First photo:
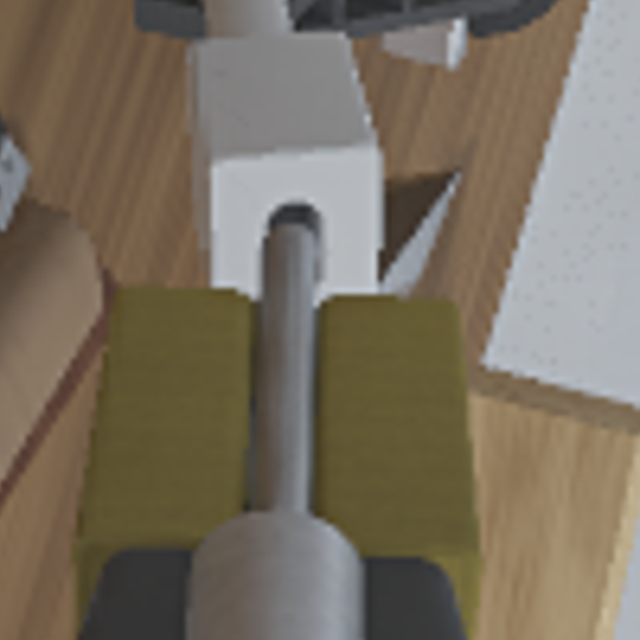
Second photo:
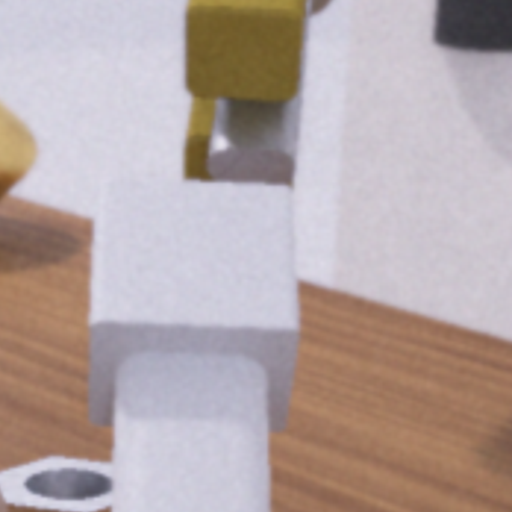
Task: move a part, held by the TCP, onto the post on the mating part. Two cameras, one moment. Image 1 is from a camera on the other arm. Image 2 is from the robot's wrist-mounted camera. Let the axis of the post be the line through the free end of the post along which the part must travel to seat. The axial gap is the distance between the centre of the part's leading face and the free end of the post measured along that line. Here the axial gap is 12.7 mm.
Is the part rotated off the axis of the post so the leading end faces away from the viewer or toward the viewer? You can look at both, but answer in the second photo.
Toward

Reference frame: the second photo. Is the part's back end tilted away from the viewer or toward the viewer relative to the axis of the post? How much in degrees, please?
8° away

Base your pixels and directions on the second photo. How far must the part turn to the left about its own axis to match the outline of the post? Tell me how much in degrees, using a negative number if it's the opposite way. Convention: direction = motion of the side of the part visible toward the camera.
3

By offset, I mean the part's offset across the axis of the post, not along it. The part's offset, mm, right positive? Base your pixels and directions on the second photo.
-5.0 mm

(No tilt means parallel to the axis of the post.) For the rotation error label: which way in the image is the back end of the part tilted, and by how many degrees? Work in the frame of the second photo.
Right, 6°

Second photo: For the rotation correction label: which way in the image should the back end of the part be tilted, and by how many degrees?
Left, 6°

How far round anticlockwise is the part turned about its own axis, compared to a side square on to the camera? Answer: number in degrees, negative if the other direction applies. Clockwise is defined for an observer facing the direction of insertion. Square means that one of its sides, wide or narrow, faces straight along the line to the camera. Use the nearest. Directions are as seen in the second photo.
-3
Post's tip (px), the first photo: (288, 276)
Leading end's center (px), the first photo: (295, 249)
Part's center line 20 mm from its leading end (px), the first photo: (267, 118)
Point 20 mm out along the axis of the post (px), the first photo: (294, 151)
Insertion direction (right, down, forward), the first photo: [0.03, 0.59, -0.80]
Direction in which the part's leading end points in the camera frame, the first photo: [0.17, 0.66, -0.73]
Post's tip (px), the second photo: (251, 167)
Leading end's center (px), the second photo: (191, 234)
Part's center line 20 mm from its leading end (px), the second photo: (191, 392)
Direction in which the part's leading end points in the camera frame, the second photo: [0.00, -0.83, 0.55]
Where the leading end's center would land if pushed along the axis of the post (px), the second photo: (202, 161)
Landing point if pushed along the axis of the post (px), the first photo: (292, 333)

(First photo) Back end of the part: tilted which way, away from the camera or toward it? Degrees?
Toward the camera, 5°

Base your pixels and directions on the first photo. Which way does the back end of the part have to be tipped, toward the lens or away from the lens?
Away from the lens

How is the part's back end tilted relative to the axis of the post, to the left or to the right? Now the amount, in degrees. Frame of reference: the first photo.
8° left

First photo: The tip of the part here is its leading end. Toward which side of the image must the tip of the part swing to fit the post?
Left
